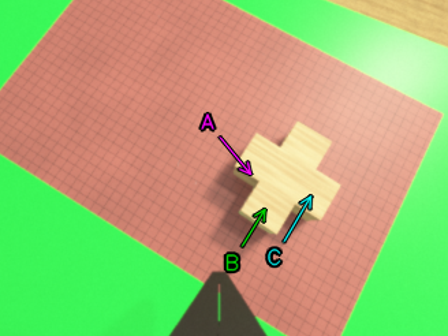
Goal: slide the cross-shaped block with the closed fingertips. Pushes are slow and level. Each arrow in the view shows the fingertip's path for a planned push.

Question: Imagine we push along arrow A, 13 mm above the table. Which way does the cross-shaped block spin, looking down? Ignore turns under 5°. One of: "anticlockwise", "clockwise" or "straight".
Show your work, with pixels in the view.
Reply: The push goes from (220, 137) to (250, 174).
In the view, it goes mostly down.
The center of mass is at (282, 179).
The push's line passes left of the center of mass.
Pushing down, left of the center of mass, turns it counterclockwise.
Answer: anticlockwise
